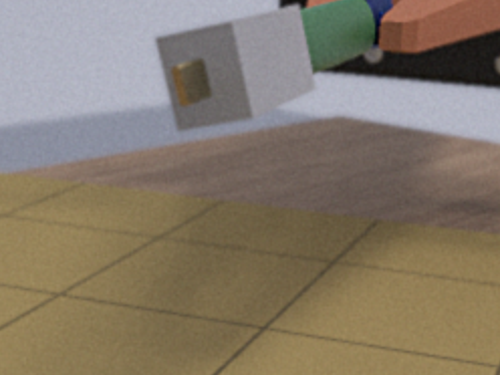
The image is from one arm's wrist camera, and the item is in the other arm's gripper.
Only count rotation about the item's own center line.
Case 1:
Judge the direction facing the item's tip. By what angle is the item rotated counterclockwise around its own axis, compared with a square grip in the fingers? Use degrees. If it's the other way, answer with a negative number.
16
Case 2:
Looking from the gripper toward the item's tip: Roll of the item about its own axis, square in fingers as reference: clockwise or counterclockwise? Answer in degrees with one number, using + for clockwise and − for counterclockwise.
16
